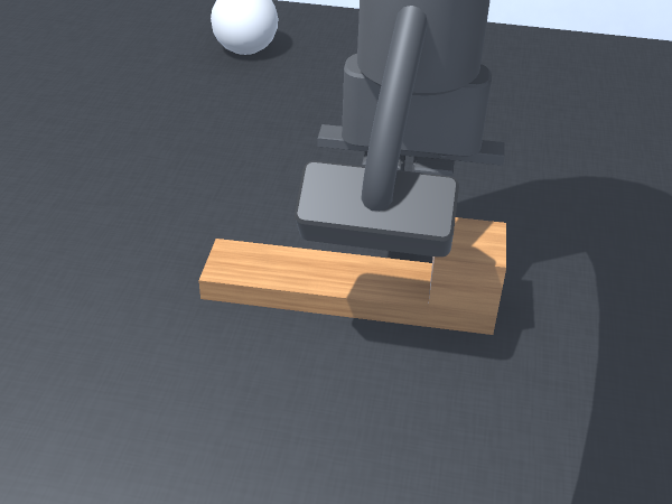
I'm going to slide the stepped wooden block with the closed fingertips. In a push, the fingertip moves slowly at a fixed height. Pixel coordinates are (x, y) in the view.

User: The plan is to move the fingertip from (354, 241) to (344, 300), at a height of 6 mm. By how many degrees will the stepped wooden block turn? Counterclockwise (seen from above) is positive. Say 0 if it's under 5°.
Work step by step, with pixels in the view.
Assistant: In the view, it goes mostly down.
The center of mass is at (389, 278). Projected to the push's height, it's at (388, 289).
The push's line passes left of the center of mass.
Pushing down, left of the center of mass, turns it counterclockwise.
Answer: 34
